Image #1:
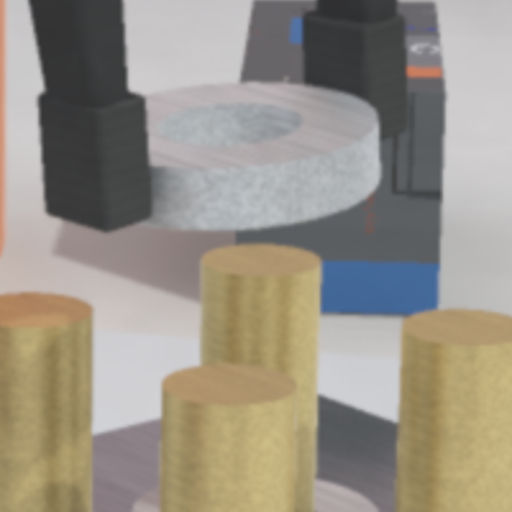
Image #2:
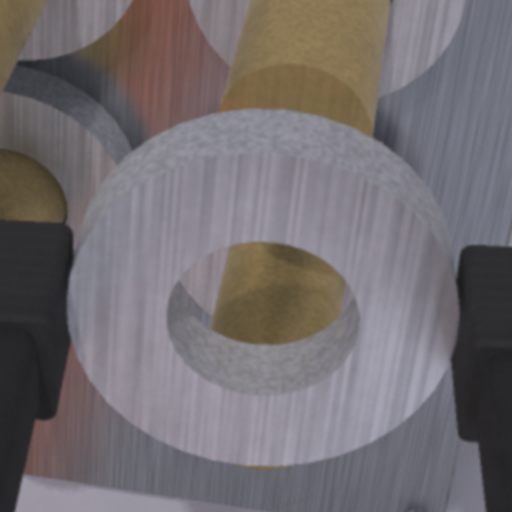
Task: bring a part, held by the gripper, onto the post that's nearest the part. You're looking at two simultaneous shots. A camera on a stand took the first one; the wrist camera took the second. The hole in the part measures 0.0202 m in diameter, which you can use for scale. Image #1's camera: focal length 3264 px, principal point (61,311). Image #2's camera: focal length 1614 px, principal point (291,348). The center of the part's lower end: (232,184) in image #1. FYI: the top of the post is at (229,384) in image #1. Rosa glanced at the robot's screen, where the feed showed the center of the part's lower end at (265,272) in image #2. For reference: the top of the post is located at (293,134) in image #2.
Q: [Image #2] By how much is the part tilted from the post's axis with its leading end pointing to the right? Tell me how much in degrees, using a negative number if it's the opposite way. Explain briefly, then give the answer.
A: Leading end at (265,272)
10 mm back along its center line: (262,328)
If it were straight, that would be at (254,327)
The difference has a component of 8.5 px to the right
At about 9.63 px/mm, that's 8.5 / 9.63 = 0.9 mm
Its rear end leans asin(0.9 / 10) = 5° that way, so its leading end points to the left
=> -5
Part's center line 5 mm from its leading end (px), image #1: (231,150)
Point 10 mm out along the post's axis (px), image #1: (230,316)
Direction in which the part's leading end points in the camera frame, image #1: [0.06, 0.94, 0.34]
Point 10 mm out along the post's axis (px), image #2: (284,177)
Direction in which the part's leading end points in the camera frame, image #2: [0.02, -0.62, 0.78]
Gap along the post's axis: 29.3 mm
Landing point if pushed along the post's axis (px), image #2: (293,134)
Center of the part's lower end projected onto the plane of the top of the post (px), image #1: (229,384)
